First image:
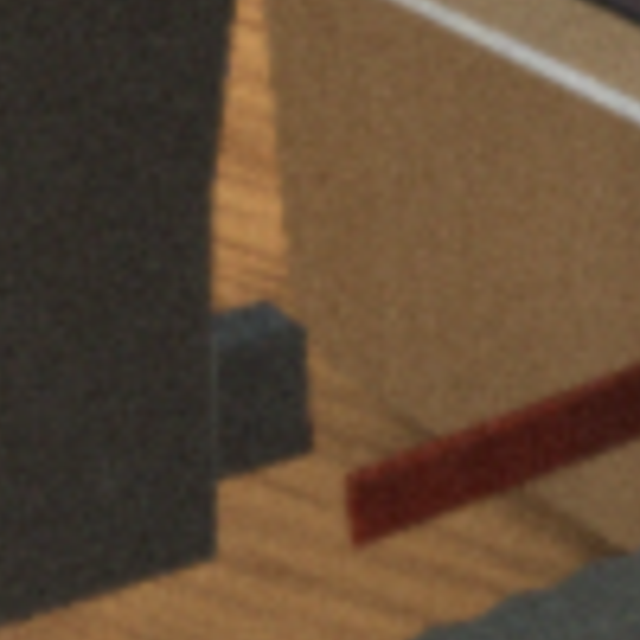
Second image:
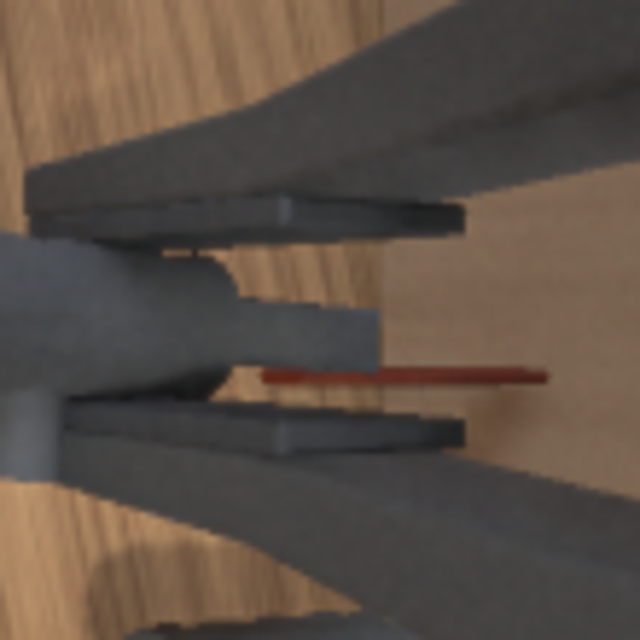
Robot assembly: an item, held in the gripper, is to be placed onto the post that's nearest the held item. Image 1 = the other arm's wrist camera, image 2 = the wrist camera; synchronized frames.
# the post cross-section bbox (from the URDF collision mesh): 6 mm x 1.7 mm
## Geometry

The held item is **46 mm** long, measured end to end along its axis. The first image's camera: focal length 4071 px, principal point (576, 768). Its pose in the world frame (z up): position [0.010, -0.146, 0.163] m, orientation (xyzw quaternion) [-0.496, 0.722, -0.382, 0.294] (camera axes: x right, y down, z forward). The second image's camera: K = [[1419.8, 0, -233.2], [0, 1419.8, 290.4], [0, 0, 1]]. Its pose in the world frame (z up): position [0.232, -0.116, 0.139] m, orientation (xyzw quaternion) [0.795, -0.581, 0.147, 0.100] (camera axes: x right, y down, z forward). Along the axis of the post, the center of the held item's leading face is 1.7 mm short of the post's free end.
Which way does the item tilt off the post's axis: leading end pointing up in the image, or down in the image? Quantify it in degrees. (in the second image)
3 degrees down
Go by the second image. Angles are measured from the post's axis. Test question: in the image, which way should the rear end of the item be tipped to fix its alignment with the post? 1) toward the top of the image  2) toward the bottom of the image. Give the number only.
2
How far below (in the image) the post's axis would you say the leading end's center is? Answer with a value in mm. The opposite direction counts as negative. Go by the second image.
-3.4
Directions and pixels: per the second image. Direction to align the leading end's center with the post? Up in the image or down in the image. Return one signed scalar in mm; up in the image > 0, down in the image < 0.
-3.4
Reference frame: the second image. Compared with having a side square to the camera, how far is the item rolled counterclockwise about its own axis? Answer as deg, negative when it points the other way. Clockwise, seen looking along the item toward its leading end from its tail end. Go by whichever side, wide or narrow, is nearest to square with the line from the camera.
2
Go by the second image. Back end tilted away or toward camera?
toward
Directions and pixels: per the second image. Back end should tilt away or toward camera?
away
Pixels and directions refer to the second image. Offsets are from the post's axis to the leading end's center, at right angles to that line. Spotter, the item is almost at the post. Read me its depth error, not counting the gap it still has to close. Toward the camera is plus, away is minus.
+9.9 mm
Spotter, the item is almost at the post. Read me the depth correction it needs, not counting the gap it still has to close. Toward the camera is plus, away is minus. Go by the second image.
-9.9 mm
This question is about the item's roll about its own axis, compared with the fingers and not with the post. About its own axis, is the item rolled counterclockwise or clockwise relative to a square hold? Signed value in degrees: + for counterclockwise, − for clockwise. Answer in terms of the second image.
0
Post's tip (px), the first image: (352, 511)
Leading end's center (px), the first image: (291, 376)
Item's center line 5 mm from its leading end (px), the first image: (228, 394)
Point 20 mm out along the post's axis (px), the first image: (108, 604)
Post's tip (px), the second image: (280, 377)
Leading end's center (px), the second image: (338, 341)
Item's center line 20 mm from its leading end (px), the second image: (160, 326)
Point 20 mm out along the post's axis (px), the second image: (107, 377)
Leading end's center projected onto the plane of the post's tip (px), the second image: (353, 341)
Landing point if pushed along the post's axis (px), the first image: (312, 368)
